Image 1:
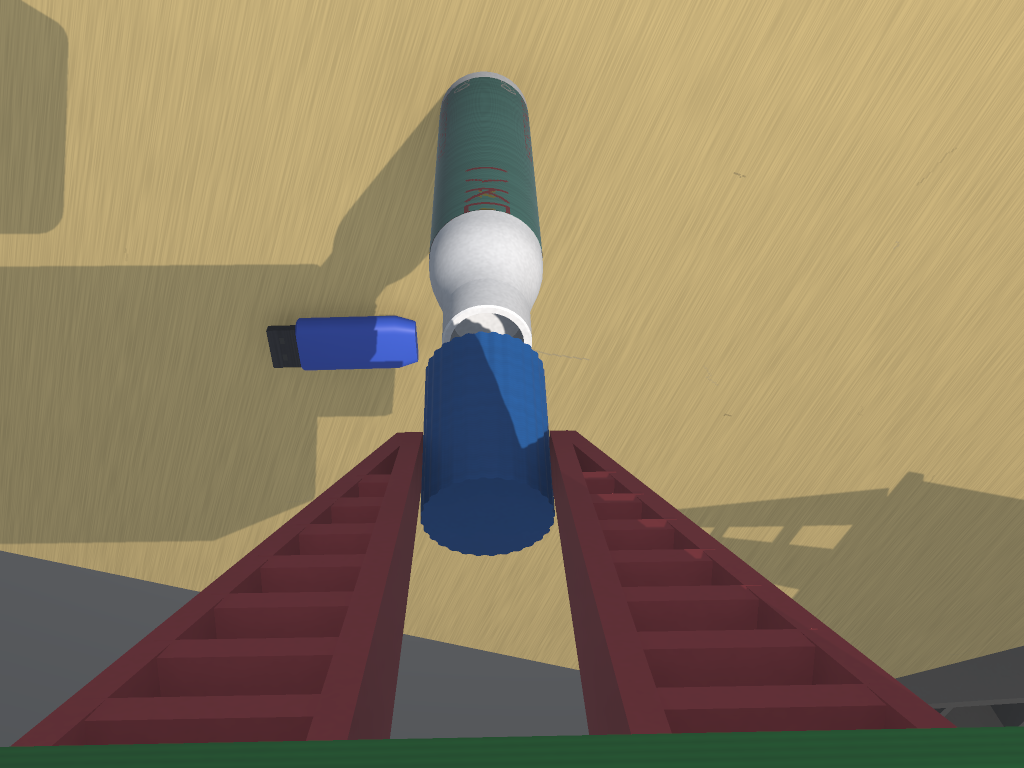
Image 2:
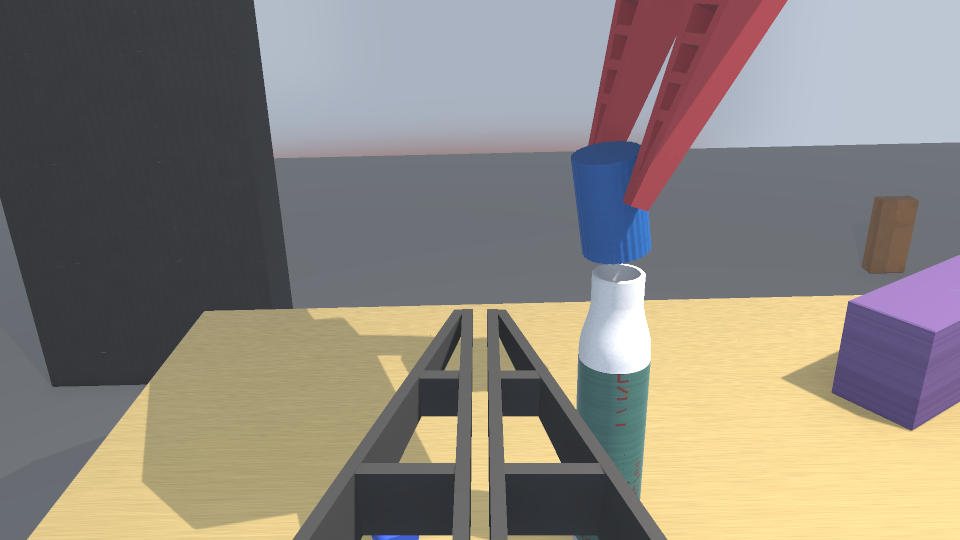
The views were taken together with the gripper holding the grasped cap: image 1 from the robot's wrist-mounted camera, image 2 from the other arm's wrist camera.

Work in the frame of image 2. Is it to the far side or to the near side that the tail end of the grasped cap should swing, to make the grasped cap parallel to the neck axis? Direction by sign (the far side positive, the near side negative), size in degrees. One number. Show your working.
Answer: Leading end at (616, 249)
30 mm back along its center line: (607, 157)
If it were straight, that would be at (621, 154)
The difference has a component of 2.1 px to the near side
At about 0.79 px/mm, that's 2.1 / 0.79 = 2.7 mm
Its tail end leans asin(2.7 / 30) = 5° that way, so its leading end points to the far side
Answer: +5
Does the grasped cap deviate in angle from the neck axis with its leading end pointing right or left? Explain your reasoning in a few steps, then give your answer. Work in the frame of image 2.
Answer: Leading end at (616, 249)
30 mm back along its center line: (607, 157)
If it were straight, that would be at (621, 154)
The difference has a component of 13.7 px left
At about 3.44 px/mm, that's 13.7 / 3.44 = 4.0 mm
Its tail end leans asin(4.0 / 30) = 8° that way, so its leading end points right
Answer: Right
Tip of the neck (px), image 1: (487, 343)
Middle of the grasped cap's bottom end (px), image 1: (485, 374)
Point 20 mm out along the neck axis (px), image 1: (487, 412)
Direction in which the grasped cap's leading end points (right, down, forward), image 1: [-0.03, -0.73, 0.68]
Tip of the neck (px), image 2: (618, 272)
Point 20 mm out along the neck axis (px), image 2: (622, 212)
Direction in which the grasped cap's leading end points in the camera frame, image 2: [0.17, 0.89, 0.43]
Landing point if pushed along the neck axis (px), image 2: (615, 272)
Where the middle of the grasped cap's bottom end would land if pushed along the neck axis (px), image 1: (484, 348)
